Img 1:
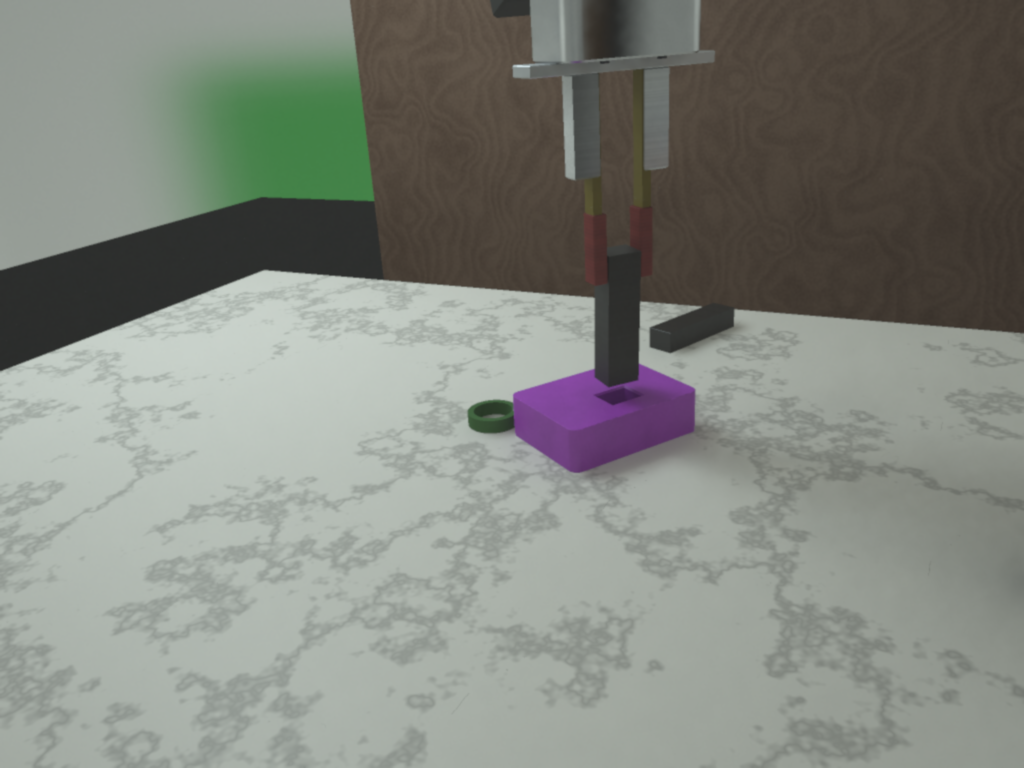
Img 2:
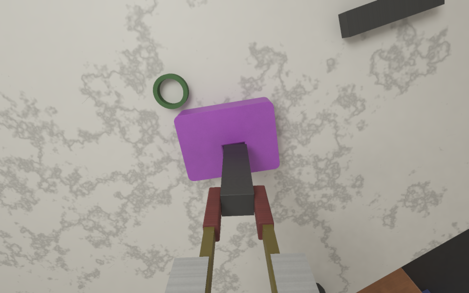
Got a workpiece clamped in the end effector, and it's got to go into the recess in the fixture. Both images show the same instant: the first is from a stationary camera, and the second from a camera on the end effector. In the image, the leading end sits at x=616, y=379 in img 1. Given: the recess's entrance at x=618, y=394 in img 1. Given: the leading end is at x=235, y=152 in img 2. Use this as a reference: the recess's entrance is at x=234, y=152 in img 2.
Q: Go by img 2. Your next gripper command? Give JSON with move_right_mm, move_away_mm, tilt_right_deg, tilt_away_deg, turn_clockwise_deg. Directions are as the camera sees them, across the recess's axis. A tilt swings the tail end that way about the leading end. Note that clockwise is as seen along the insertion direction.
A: {"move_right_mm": -0.8, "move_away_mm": 3.8, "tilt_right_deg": 0, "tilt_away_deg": -3, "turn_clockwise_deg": -7}
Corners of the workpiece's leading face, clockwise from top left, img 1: x=594, y=377, x=624, y=370, x=638, y=380, x=608, y=387
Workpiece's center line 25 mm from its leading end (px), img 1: x=616, y=341
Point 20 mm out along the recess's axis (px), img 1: x=618, y=364
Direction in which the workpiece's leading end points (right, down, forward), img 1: [0.04, 0.91, 0.42]
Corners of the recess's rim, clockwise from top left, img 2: x=222, y=145, x=244, y=142, x=247, y=158, x=225, y=162
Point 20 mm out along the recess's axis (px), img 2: x=235, y=160
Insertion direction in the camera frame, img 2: [-0.02, -0.35, 0.94]
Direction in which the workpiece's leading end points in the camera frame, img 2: [-0.02, -0.39, 0.92]
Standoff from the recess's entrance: 9.0 mm
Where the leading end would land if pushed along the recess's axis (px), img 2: x=235, y=148
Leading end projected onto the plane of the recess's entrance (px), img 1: x=616, y=392
